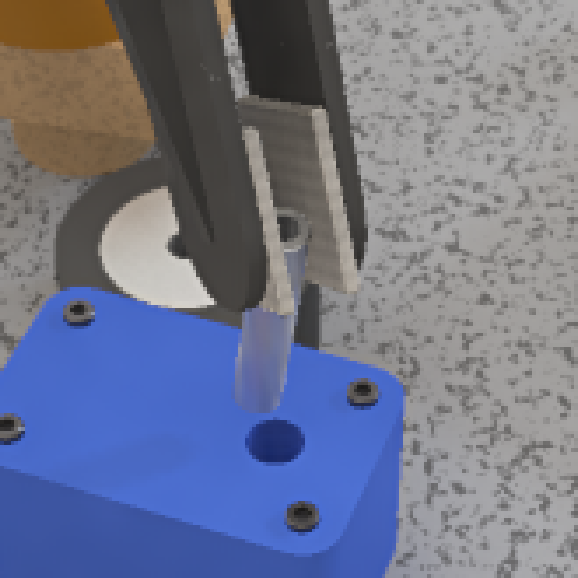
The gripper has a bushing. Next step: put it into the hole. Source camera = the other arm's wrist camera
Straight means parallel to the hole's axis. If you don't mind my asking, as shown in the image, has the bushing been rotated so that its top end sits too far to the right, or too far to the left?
Its top end sits 7° too far to the right.

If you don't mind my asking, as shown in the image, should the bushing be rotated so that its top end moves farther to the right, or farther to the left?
Its top end should move 7° farther to the left.

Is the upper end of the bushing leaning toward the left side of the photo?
No

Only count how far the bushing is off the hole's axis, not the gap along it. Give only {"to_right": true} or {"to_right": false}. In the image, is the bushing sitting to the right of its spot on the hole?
{"to_right": false}

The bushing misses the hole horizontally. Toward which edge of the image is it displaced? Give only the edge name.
left

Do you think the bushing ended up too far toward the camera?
No

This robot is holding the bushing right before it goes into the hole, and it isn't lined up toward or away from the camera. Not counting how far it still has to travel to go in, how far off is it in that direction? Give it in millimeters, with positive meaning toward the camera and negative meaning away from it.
-3 mm

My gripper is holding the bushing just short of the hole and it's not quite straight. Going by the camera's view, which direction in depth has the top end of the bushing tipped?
Toward the camera
